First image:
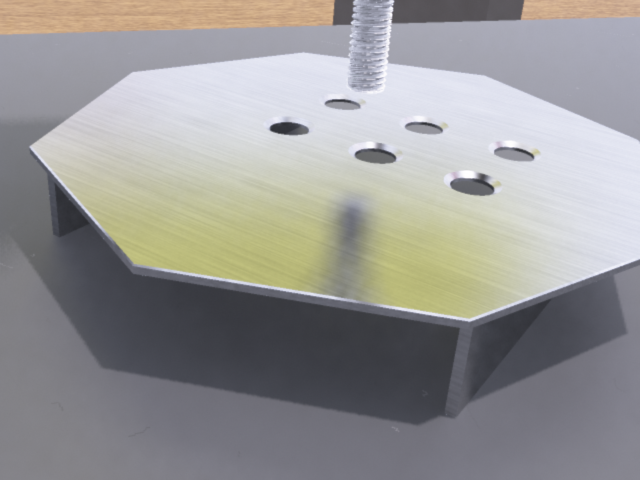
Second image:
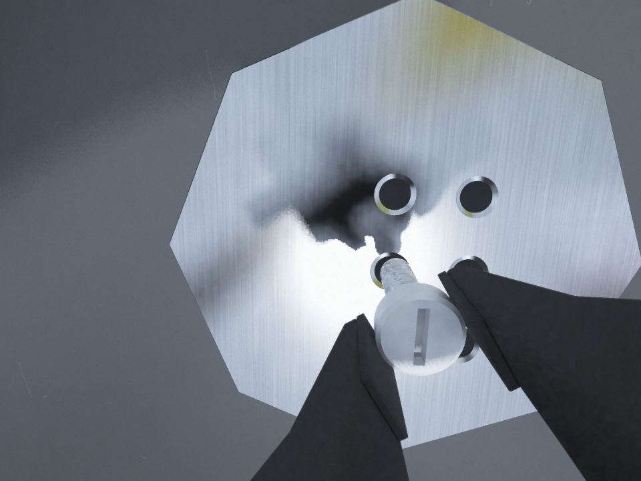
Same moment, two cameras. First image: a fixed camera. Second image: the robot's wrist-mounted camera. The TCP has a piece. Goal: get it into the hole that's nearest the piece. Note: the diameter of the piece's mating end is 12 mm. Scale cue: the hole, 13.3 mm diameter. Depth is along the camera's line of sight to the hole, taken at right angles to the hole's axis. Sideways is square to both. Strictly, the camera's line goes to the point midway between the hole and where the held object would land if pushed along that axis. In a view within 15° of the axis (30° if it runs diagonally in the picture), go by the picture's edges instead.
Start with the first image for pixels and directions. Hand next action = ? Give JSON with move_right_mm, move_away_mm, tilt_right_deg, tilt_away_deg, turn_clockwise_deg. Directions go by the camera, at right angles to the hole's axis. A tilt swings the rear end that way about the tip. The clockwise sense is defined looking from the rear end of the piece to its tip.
{"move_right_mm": 5.4, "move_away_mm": -2.4, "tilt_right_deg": 0, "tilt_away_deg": 0, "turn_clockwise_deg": 0}
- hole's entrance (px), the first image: x=375, y=152
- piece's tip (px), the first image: x=365, y=87
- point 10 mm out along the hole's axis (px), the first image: x=379, y=122
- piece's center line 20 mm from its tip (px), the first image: x=371, y=22
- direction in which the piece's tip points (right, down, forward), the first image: [-0.07, 0.87, 0.48]
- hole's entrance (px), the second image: x=389, y=271
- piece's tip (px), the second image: x=395, y=272
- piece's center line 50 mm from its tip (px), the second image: x=418, y=330
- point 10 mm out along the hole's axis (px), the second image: x=392, y=278
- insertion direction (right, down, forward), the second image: [0.05, -0.23, 0.97]
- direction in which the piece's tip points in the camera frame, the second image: [0.06, -0.23, 0.97]
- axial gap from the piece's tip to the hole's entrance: 20 mm
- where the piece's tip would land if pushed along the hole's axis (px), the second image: x=389, y=258
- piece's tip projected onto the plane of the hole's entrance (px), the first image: x=359, y=148
